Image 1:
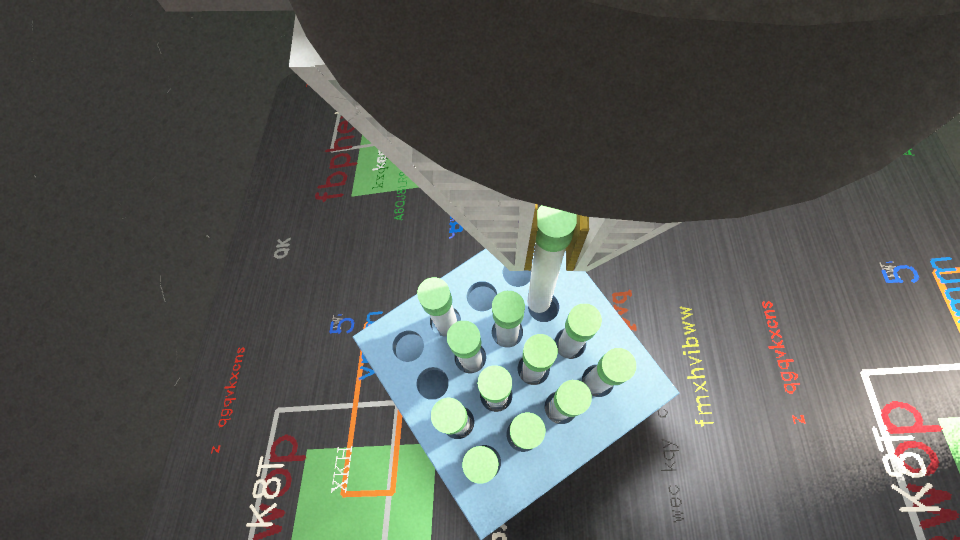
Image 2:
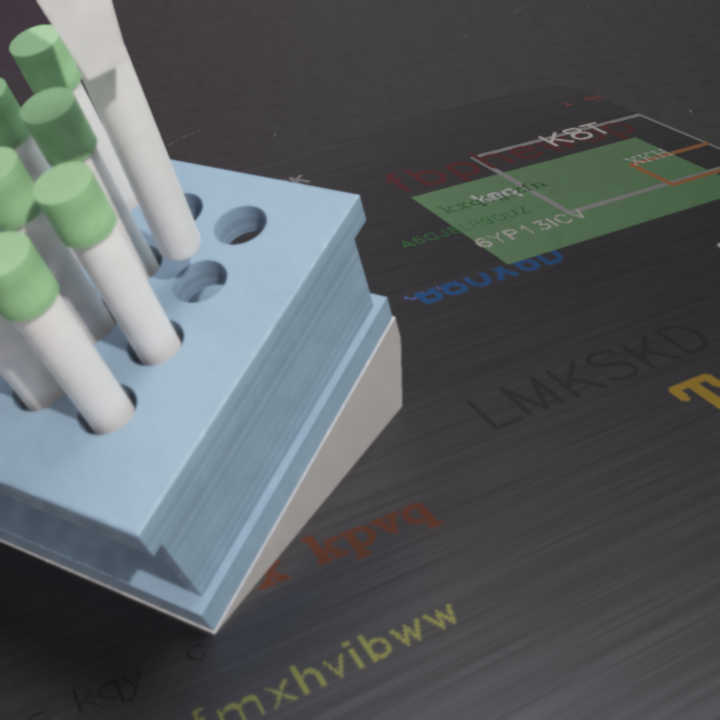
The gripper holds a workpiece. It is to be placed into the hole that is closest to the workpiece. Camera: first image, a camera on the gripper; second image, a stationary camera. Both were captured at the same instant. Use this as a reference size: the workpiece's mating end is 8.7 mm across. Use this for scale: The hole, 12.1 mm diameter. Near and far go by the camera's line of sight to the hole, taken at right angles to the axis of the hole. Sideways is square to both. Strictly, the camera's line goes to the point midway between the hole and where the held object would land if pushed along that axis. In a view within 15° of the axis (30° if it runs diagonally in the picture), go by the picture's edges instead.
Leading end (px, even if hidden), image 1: (538, 302)
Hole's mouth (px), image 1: (543, 306)
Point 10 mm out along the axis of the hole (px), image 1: (545, 300)
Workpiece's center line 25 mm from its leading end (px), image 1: (543, 281)
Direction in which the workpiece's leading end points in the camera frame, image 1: [0.03, 0.33, 0.94]
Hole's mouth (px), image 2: (199, 281)
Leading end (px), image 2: (181, 247)
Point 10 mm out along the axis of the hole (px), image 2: (183, 247)
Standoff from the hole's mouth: 8.3 mm
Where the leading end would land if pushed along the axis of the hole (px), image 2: (194, 275)
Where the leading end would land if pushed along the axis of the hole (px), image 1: (537, 307)
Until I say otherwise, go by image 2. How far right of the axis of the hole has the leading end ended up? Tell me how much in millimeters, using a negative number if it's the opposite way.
-0.3
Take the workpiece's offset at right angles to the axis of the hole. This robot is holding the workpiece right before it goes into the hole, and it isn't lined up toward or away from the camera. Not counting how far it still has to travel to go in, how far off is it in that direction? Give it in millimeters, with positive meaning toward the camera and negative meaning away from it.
-2.4 mm
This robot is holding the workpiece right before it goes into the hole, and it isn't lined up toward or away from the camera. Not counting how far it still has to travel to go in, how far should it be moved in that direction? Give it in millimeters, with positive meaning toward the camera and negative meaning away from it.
+2.4 mm
